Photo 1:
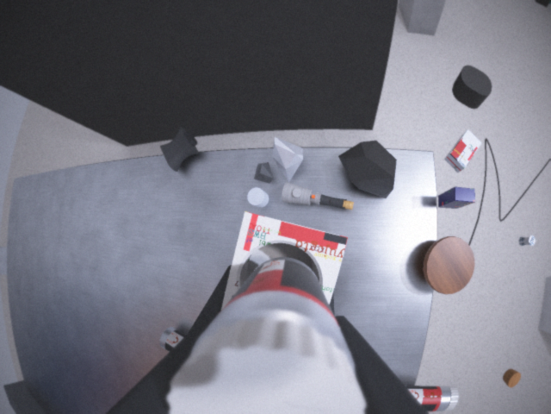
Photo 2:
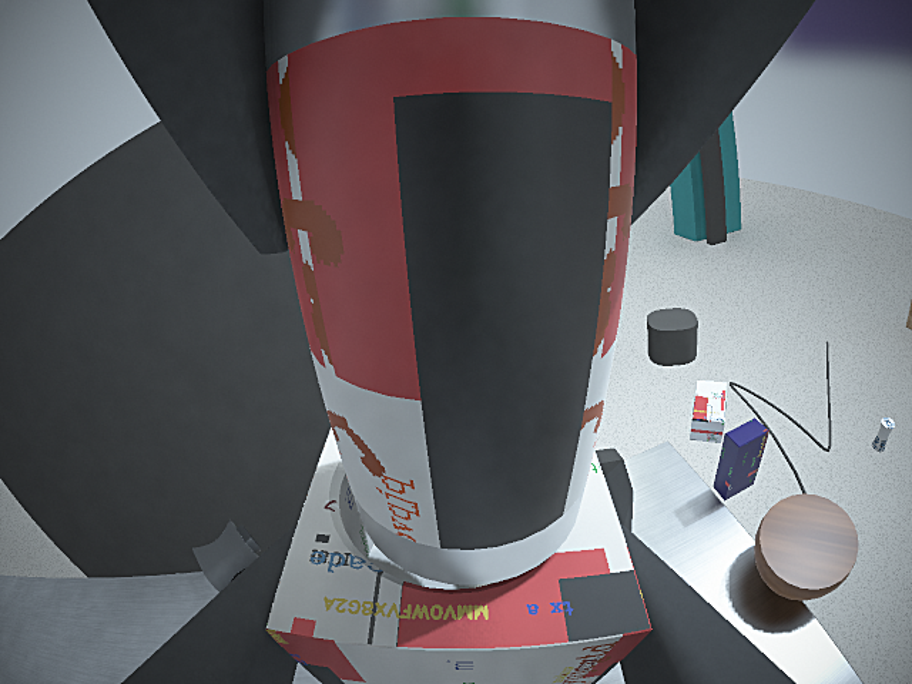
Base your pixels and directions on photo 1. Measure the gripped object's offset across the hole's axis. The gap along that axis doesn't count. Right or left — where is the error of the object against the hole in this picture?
Right

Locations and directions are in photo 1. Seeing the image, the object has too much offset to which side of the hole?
The right

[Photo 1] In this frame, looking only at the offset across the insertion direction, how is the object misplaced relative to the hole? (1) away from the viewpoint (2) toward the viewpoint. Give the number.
1

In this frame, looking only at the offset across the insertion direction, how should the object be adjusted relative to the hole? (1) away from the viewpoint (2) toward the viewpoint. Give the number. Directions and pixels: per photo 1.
2

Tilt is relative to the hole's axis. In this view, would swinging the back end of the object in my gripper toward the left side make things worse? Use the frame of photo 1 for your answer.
Yes

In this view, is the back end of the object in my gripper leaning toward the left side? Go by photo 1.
Yes
